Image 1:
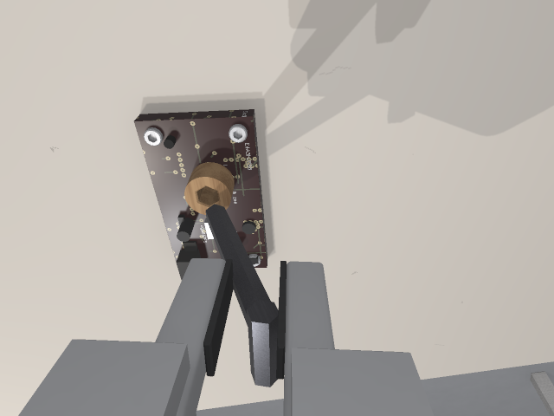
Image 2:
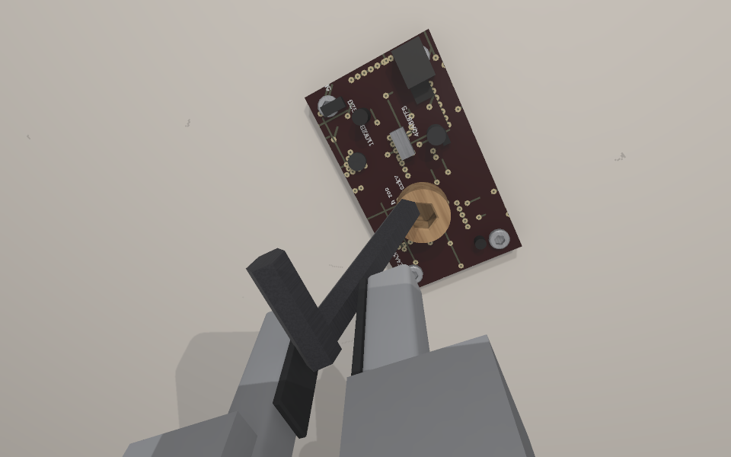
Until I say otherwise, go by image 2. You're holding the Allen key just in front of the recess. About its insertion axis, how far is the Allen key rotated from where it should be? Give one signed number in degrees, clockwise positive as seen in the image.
+4°
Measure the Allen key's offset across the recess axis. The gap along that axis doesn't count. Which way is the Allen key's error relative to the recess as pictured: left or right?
Left
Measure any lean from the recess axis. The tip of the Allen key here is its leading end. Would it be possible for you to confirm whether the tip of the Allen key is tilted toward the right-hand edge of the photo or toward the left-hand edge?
It is tilted toward the right-hand edge.
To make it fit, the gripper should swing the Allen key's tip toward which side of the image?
Left
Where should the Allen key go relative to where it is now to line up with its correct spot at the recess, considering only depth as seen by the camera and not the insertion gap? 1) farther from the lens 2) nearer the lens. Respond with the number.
1
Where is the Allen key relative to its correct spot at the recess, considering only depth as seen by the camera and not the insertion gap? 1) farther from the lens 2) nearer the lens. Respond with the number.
2
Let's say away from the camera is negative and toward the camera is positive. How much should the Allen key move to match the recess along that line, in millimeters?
-2.9 mm
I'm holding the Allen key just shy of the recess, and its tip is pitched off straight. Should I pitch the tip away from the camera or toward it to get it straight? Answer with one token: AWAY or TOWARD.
AWAY
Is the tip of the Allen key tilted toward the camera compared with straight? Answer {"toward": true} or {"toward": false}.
{"toward": true}
